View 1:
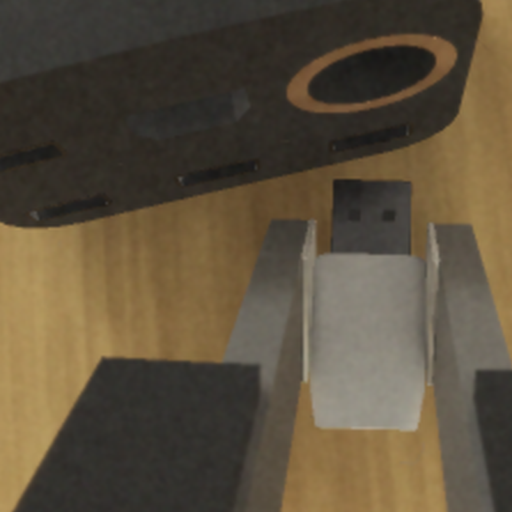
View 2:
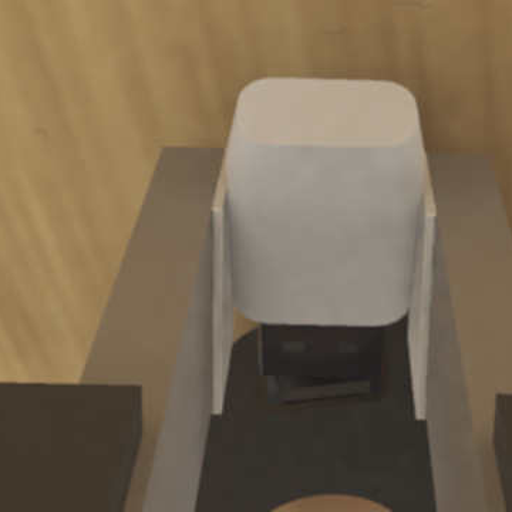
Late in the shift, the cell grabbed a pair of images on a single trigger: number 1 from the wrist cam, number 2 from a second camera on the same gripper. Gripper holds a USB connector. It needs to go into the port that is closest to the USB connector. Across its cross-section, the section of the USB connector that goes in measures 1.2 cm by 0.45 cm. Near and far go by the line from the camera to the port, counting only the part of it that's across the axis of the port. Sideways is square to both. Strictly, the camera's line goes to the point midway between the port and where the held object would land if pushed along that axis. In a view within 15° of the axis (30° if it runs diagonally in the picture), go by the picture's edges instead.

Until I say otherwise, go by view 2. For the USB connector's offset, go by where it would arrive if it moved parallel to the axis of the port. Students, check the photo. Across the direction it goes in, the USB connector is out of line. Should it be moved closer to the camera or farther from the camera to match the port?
Farther

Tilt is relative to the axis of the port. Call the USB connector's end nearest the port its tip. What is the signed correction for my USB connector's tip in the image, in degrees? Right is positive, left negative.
14°

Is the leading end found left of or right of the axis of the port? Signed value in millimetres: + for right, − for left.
0.6
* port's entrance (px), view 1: (371, 138)
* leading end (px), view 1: (372, 183)
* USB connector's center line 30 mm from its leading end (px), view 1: (367, 377)
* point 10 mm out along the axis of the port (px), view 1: (386, 196)
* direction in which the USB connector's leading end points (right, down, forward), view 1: [0.02, -0.96, 0.26]
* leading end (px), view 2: (320, 358)
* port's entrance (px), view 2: (323, 379)
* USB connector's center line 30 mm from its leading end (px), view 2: (325, 170)
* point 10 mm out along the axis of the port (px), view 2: (299, 329)
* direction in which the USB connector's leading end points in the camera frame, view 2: [-0.03, 0.67, 0.75]
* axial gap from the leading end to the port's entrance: 8.2 mm
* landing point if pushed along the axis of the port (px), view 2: (339, 399)
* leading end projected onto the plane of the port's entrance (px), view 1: (360, 135)

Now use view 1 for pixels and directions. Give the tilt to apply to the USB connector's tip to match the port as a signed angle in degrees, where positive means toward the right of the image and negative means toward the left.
-15°

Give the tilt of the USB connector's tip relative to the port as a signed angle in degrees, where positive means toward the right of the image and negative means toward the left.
+15°

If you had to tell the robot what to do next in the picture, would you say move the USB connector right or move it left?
I'd say move it right.
